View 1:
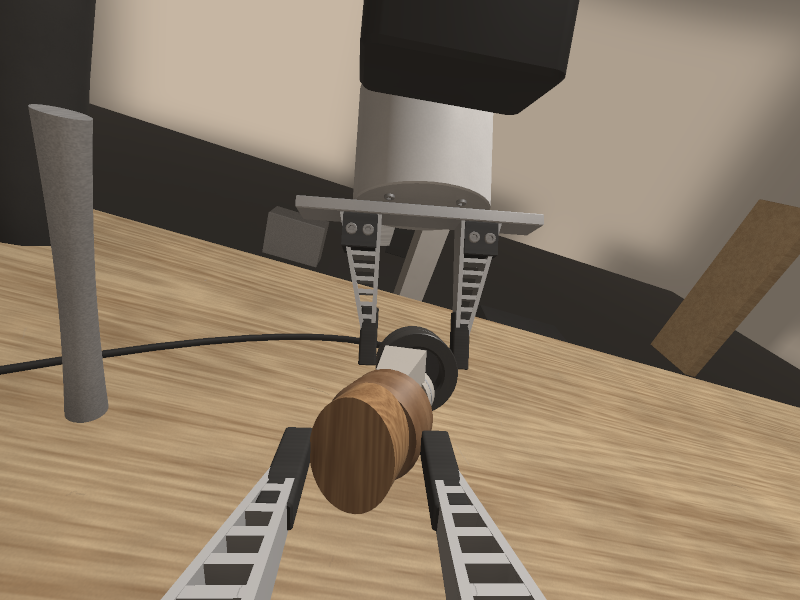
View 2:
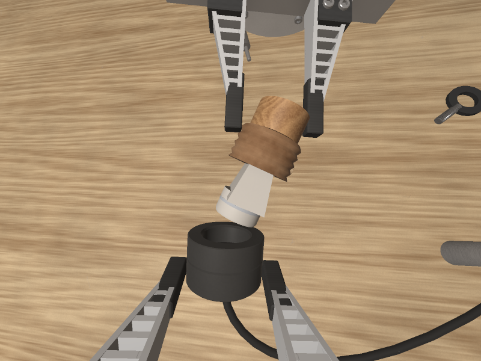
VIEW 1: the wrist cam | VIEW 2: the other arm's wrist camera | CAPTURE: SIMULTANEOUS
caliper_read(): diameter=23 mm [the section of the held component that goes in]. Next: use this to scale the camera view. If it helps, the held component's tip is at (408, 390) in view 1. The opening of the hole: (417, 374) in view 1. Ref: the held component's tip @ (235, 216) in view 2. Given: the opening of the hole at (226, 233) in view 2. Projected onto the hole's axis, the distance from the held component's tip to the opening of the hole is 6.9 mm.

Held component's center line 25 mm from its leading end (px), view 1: (390, 411)
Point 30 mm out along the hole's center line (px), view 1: (426, 396)
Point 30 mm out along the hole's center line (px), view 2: (229, 172)
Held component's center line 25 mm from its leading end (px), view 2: (255, 172)
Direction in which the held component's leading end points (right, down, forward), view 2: [-0.41, 0.91, 0.07]
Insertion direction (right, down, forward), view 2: [-0.06, 0.99, 0.11]
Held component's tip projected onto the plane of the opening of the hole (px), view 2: (234, 229)
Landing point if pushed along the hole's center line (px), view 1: (407, 385)
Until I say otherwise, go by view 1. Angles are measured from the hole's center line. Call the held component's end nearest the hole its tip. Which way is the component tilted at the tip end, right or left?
Right
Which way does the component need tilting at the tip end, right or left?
Left
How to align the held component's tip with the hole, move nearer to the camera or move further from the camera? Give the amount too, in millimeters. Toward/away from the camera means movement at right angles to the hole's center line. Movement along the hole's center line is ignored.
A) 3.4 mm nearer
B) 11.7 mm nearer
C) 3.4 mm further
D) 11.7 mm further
A
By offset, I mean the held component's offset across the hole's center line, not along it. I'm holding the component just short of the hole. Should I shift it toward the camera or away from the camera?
I should shift it toward the camera.
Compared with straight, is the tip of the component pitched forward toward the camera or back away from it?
The tip is pitched back away from the camera.
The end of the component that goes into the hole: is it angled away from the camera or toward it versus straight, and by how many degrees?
Away from the camera, 7°
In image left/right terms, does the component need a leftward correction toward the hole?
No
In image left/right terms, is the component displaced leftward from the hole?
Yes
